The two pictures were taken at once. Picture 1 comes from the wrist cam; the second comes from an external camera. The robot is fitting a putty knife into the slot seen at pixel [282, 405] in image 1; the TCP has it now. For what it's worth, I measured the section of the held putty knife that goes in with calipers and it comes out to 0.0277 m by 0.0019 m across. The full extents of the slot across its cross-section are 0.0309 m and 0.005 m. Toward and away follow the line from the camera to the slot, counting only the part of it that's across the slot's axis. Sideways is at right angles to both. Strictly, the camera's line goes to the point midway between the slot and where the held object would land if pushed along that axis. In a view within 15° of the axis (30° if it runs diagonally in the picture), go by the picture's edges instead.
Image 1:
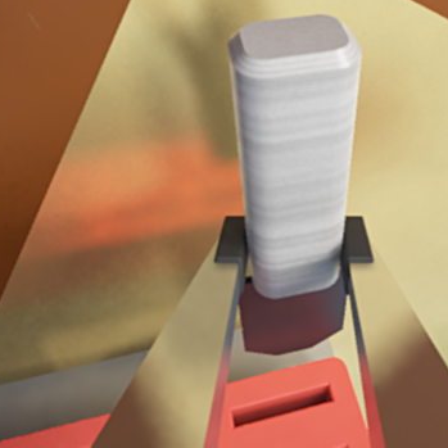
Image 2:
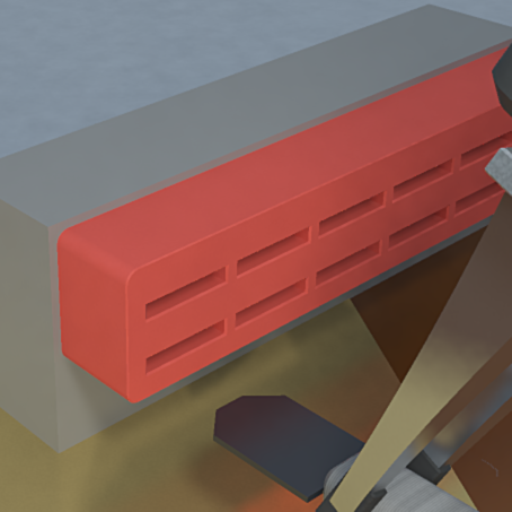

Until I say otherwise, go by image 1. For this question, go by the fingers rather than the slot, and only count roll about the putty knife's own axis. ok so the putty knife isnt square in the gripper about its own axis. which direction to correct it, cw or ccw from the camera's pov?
cw

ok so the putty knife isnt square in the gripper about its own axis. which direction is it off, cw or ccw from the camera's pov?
ccw

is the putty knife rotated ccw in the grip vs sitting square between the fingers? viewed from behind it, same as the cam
yes

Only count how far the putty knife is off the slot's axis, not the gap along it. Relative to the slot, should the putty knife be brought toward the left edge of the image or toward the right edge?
It should be brought toward the left edge.

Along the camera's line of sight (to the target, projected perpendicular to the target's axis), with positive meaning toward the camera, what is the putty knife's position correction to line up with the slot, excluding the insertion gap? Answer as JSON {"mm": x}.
{"mm": 6}

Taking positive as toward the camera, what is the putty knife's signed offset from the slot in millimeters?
-6 mm
